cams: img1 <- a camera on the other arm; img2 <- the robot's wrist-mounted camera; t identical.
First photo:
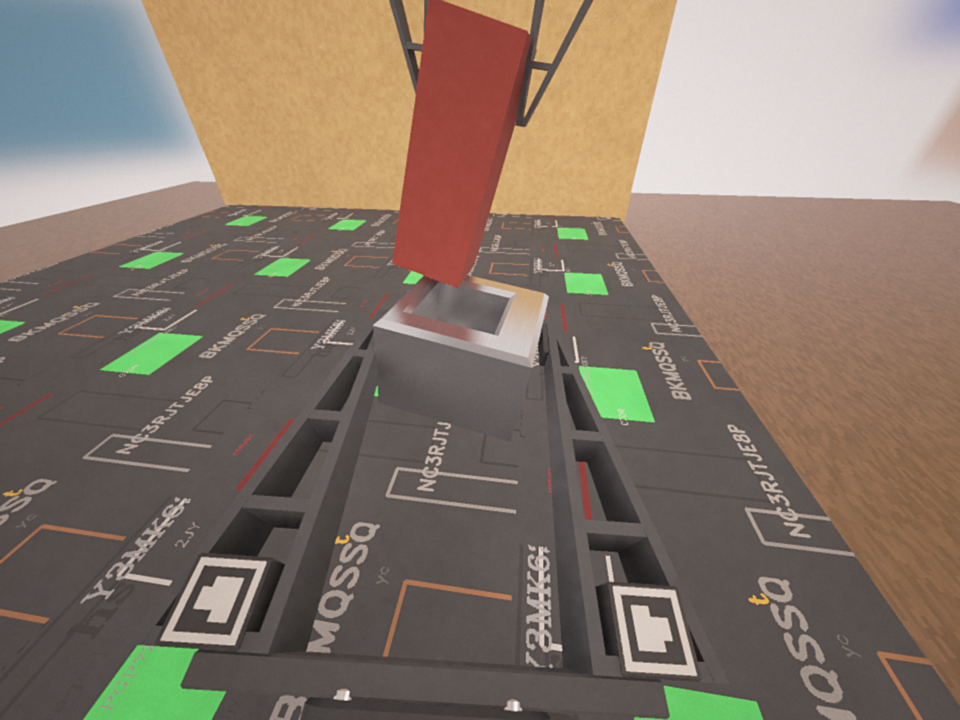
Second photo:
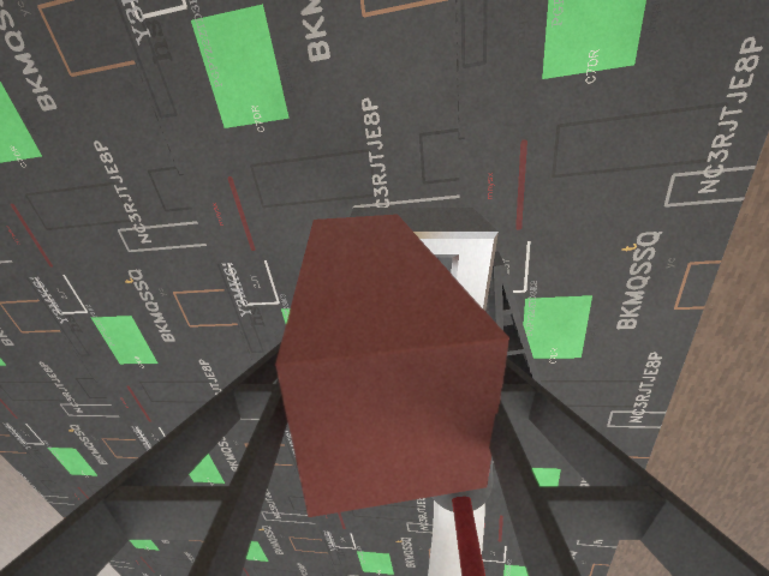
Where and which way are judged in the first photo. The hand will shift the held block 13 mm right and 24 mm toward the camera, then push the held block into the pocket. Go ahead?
No. Swing the held block's back end 9° left, pivoting on its tip. Then make that move, and guide it straight in.
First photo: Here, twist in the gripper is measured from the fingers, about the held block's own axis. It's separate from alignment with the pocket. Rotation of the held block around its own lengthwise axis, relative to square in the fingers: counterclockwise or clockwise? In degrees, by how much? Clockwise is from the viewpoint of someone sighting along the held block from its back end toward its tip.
Counterclockwise, 2°
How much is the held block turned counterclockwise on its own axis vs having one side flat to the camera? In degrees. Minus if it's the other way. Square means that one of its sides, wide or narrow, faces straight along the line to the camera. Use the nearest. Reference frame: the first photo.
-14
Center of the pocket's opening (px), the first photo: (464, 301)
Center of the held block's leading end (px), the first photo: (436, 264)
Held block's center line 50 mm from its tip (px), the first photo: (463, 140)
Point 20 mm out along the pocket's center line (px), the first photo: (469, 254)
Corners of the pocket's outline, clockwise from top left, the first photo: (440, 276), (510, 293), (494, 331), (409, 310)
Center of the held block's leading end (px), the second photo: (358, 256)
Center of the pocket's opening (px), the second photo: (409, 296)
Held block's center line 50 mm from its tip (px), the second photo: (374, 324)
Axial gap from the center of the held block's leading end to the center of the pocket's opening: 4 mm
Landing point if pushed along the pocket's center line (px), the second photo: (359, 252)
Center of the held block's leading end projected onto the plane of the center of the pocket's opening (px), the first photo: (435, 273)
